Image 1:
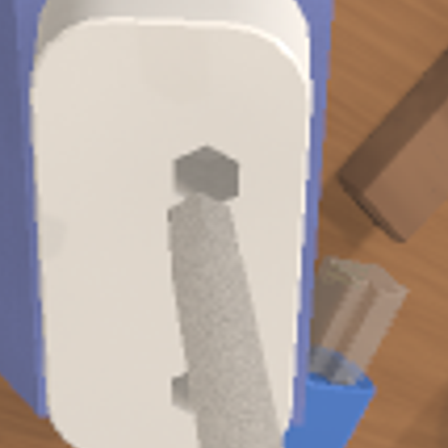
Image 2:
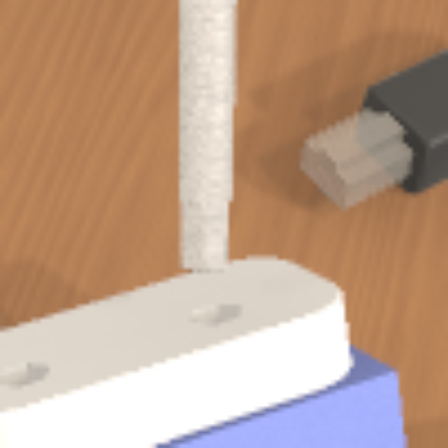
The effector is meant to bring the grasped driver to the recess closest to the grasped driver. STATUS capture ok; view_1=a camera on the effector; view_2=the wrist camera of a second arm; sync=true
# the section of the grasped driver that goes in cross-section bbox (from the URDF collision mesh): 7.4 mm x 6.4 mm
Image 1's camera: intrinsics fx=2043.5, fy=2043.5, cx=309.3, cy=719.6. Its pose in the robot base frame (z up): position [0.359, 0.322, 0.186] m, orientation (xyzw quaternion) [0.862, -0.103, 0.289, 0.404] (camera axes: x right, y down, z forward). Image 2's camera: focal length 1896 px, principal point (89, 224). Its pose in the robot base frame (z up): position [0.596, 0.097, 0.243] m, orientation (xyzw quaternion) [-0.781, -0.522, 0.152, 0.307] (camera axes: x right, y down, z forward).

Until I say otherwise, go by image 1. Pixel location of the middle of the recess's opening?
(206, 178)

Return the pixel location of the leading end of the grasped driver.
(199, 222)

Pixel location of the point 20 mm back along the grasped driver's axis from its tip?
(217, 323)

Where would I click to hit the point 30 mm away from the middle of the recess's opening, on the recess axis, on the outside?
(200, 359)

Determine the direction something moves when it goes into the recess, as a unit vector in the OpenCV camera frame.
[-0.02, -0.76, 0.65]

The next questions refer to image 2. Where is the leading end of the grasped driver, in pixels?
(203, 265)

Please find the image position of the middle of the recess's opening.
(216, 314)

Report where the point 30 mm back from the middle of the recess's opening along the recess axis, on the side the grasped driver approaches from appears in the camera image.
(184, 109)

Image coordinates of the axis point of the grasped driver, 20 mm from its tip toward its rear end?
(206, 128)

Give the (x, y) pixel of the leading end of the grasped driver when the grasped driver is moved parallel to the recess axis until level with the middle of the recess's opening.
(211, 313)

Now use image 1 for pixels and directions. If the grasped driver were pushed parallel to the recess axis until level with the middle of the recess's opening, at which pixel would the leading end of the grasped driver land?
(200, 181)

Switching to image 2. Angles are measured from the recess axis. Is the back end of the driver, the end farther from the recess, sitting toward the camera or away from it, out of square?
Toward the camera

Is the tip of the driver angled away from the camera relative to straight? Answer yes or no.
yes

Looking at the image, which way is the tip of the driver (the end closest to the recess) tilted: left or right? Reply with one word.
left

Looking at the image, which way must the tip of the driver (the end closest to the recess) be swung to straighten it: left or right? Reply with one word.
right
